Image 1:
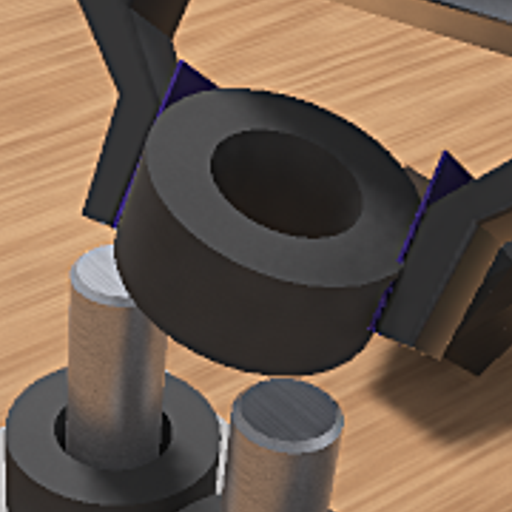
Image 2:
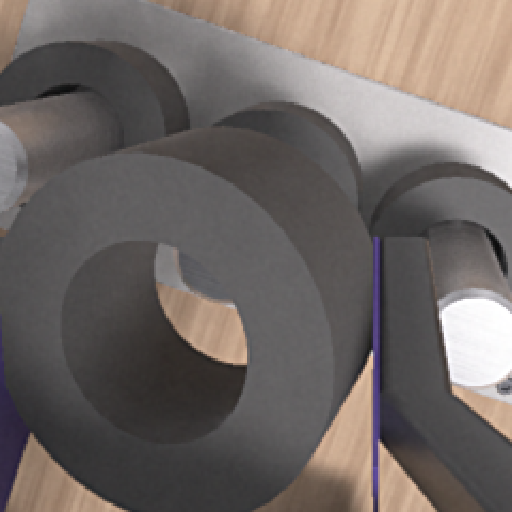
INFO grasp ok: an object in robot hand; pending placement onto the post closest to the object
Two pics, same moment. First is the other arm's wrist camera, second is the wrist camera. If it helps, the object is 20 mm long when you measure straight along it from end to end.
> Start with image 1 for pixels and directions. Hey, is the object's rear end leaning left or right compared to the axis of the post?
right

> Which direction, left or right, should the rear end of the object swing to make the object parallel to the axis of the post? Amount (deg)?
left, 13°

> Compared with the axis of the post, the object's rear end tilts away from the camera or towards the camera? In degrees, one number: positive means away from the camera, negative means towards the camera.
-5

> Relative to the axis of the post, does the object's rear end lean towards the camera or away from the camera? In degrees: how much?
towards, 5°
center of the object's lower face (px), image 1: (247, 274)
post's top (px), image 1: (288, 409)
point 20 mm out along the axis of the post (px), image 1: (301, 317)
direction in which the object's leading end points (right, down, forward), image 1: [-0.26, 0.64, 0.72]
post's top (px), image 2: (223, 255)
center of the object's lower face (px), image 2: (230, 281)
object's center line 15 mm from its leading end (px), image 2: (173, 325)
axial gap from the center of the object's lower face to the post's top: 28.3 mm
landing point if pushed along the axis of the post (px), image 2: (267, 227)
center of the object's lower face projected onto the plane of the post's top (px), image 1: (232, 407)
